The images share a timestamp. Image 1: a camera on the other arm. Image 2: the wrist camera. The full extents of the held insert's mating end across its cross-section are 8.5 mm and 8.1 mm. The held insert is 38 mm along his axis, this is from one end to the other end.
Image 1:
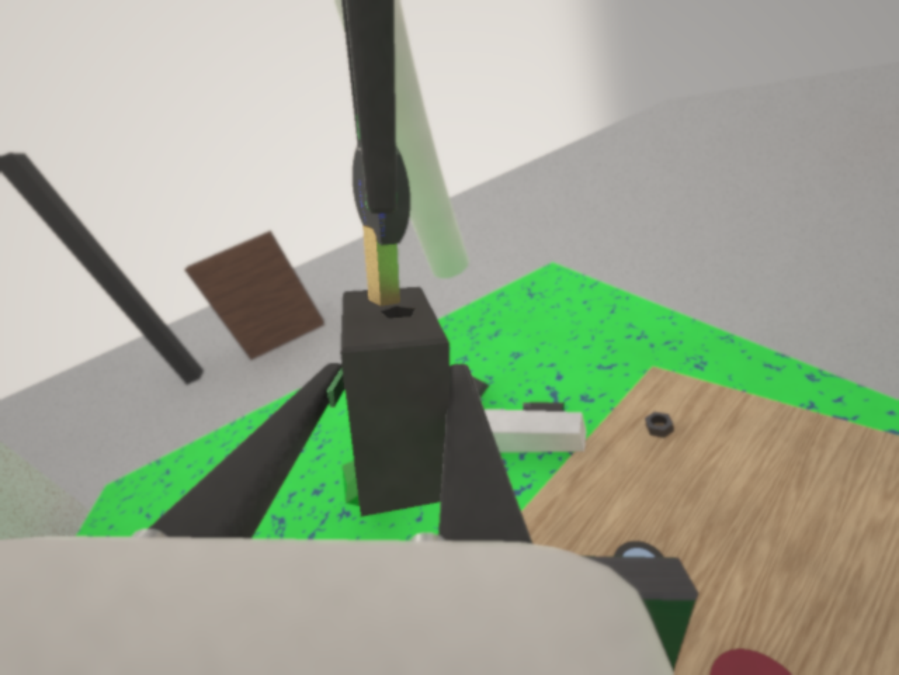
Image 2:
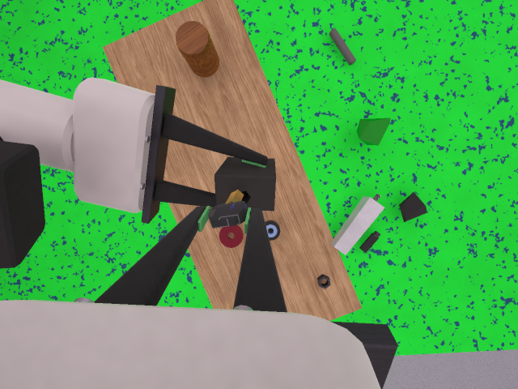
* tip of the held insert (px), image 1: x=386, y=299
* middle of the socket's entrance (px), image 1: x=398, y=311
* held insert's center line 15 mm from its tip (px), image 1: x=382, y=243
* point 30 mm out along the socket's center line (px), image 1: x=392, y=198
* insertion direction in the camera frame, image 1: [-0.01, 0.90, 0.43]
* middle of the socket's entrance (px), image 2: x=243, y=197
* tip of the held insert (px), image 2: x=237, y=195
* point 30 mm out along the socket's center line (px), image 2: x=238, y=217
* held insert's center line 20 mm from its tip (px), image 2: x=231, y=208
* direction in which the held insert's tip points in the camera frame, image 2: [0.09, -0.37, 0.92]
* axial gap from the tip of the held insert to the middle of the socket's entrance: 5.1 mm
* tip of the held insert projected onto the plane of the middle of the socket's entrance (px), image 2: x=238, y=192
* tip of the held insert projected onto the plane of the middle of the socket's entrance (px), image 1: x=387, y=317
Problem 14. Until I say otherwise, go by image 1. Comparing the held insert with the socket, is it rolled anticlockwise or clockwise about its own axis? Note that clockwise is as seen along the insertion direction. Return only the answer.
anticlockwise
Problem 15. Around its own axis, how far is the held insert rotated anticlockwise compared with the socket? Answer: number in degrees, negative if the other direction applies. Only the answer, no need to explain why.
13
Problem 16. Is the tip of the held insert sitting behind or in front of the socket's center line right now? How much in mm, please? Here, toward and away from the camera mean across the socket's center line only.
in front, 3.8 mm
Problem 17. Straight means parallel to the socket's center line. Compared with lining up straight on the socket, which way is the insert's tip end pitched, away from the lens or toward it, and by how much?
Away from the lens, 3°
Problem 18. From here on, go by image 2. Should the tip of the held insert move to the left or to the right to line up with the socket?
right
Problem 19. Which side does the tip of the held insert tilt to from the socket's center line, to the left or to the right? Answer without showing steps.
right
